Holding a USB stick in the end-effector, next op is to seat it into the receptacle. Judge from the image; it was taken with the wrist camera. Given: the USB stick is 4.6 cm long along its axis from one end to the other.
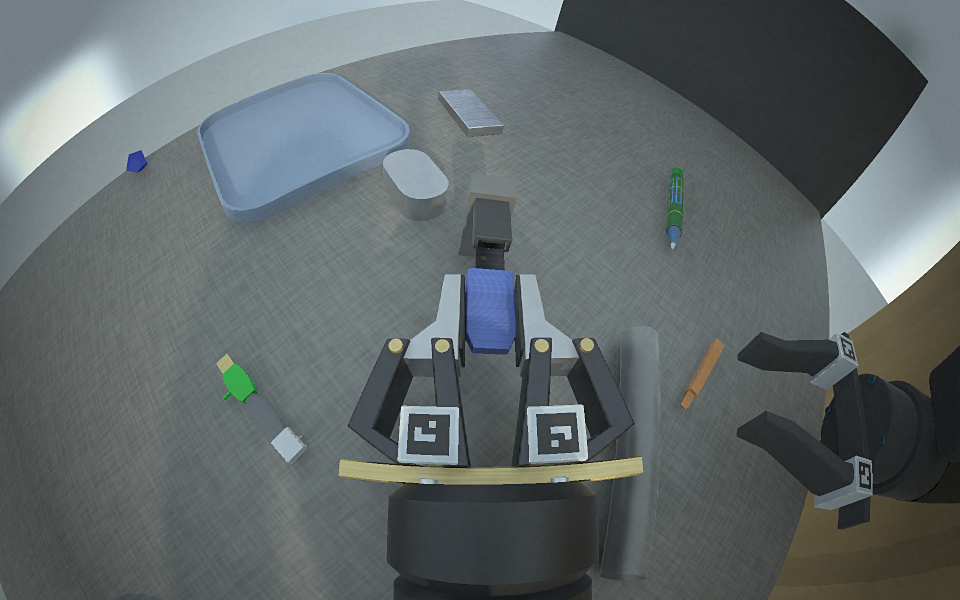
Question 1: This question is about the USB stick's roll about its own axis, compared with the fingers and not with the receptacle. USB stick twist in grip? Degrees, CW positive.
+7.4°

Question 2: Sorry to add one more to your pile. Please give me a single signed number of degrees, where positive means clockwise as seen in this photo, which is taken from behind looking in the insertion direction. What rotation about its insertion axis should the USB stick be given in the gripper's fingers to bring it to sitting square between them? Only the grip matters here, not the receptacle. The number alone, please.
-7.4

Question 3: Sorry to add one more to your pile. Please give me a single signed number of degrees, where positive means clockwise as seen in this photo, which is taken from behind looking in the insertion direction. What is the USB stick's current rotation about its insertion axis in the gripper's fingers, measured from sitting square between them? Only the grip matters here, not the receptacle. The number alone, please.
7.4

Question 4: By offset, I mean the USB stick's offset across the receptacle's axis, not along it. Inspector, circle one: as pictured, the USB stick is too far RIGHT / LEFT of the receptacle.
Left

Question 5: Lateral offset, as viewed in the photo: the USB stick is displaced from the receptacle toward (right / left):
Left

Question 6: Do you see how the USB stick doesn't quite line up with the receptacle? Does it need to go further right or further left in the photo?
It needs to go further right.

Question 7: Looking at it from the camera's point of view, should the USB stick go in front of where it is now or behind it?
front
